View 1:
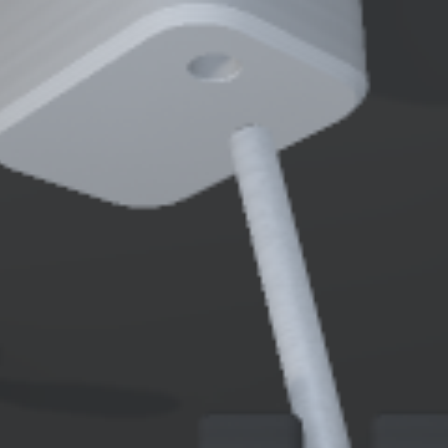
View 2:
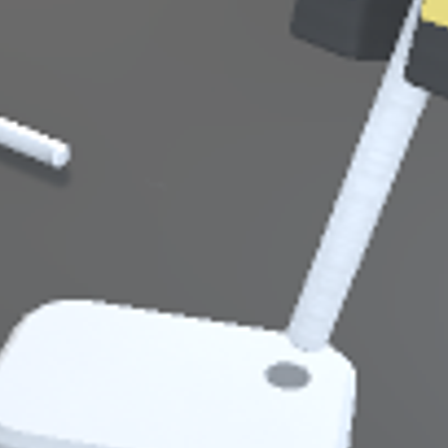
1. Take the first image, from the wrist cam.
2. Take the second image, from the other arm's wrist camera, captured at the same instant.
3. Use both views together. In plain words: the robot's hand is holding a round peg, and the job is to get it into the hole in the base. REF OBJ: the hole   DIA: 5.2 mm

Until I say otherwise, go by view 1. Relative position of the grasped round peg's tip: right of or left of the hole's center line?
right
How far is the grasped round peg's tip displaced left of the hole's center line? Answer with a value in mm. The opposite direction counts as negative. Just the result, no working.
-3.1
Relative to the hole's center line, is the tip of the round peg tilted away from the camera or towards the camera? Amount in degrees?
away, 6 degrees
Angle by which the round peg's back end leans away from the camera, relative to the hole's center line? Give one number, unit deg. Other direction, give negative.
-6
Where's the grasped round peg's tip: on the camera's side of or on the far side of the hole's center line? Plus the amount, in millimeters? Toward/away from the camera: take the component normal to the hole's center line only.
far side, 1.1 mm
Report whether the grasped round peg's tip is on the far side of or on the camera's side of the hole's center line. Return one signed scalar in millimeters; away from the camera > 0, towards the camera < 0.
1.1
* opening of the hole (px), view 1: (214, 68)
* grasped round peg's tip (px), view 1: (249, 133)
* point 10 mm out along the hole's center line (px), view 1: (219, 159)
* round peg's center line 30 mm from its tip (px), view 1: (314, 403)
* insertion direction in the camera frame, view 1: [-0.07, -0.97, 0.21]
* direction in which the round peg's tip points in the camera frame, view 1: [-0.23, -0.92, 0.31]
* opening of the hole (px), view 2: (287, 375)
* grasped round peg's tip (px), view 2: (304, 343)
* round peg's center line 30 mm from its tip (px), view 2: (398, 105)
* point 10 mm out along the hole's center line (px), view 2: (298, 302)
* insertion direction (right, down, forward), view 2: [-0.11, 0.83, 0.54]
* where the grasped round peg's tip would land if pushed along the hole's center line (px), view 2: (297, 392)
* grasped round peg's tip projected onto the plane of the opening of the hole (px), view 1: (245, 72)
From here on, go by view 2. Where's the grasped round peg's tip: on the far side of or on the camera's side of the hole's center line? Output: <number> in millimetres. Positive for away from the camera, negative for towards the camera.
-3.0
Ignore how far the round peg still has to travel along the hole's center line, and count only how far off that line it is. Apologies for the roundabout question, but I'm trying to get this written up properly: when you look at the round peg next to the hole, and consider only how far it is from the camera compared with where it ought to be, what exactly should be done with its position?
Move it farther from the camera
